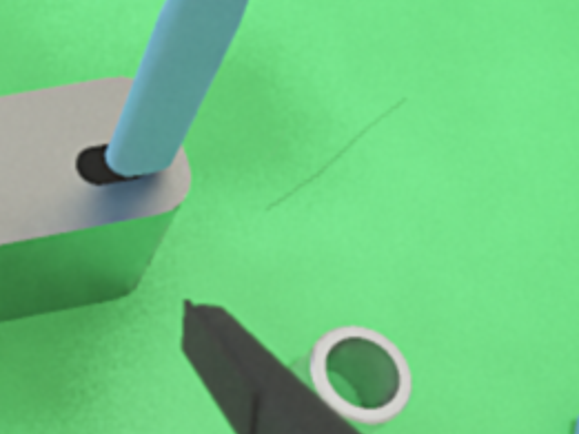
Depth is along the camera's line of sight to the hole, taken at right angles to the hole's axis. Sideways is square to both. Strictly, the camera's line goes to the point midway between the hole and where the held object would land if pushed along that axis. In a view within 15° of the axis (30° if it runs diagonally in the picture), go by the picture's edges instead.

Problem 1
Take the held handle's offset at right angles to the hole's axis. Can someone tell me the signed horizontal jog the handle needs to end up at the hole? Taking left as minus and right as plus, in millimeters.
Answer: -4.3 mm

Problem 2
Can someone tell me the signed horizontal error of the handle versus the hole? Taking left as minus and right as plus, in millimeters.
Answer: +4.3 mm

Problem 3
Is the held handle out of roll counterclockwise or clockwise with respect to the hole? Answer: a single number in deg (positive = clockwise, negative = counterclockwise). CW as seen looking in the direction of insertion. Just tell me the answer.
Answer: 4

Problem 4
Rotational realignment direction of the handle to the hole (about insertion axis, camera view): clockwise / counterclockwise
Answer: counterclockwise

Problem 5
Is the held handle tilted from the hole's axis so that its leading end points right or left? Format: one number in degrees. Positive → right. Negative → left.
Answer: 0

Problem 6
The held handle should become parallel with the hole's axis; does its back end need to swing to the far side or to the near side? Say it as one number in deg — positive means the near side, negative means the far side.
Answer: 0
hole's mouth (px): [112, 162]
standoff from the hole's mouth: 0.2 mm
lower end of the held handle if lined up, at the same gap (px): [112, 162]
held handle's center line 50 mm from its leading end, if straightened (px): [193, 31]
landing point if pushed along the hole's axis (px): [135, 165]
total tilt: 0 deg
